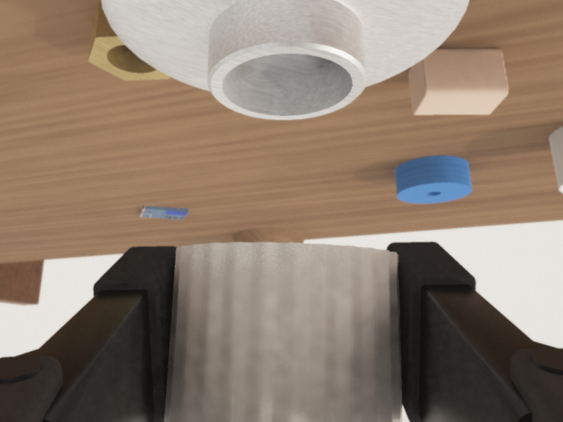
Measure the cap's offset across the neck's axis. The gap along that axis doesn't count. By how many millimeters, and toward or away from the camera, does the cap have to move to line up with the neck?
3.9 mm away from the camera.

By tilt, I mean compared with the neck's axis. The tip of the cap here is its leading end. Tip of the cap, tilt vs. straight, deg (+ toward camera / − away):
6°

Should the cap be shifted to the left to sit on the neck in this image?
No

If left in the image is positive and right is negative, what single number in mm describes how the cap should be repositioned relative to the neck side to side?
-0.8 mm

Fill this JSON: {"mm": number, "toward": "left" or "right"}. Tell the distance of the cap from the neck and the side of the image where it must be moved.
{"mm": 0.8, "toward": "right"}

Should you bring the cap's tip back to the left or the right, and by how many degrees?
The left, 2°

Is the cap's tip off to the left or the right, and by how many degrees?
The right, 2°
